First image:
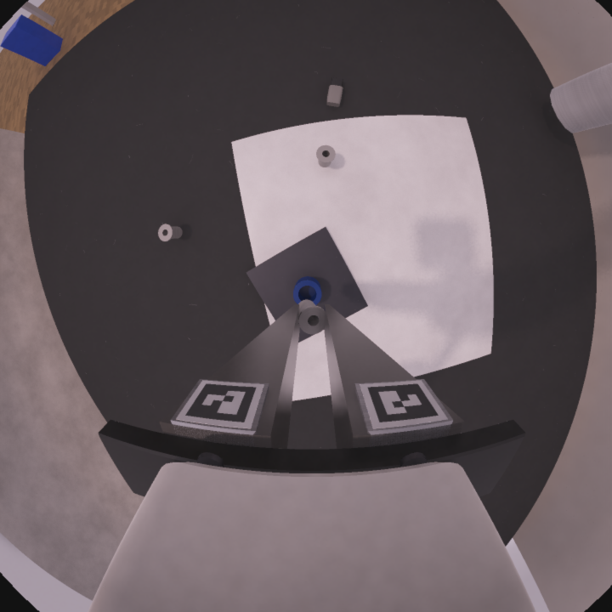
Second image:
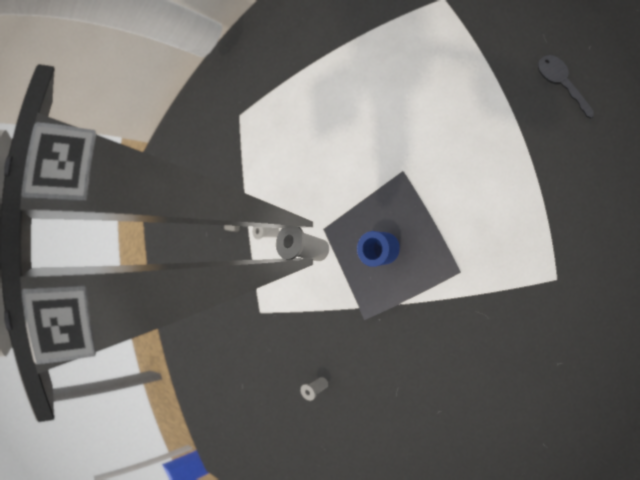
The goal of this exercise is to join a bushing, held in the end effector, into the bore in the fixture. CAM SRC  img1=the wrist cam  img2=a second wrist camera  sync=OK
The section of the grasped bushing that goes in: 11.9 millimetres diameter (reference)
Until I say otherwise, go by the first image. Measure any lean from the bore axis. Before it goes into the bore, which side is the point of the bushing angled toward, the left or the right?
It's angled toward the left.
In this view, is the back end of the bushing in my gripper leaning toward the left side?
No
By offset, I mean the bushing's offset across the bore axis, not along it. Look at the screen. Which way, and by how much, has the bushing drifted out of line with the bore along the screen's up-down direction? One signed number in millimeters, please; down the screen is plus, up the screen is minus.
-3 mm
